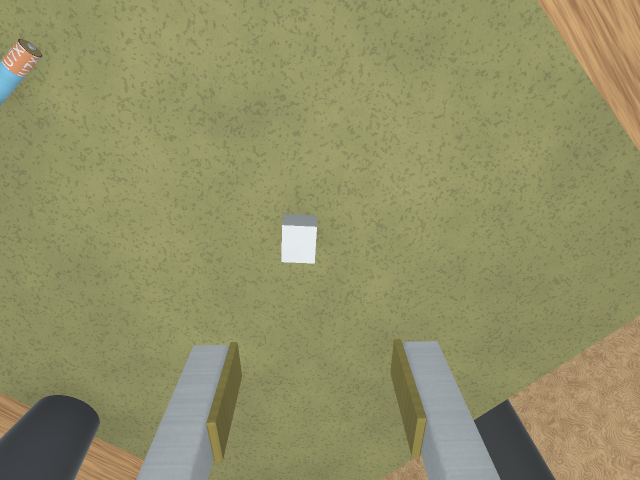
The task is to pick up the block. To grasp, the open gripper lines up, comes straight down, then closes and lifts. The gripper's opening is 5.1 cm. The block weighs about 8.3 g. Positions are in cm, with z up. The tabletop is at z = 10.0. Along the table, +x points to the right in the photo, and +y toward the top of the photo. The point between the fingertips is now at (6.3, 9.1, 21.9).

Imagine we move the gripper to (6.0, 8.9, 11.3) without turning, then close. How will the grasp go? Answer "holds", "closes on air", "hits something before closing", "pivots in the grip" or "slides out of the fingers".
holds
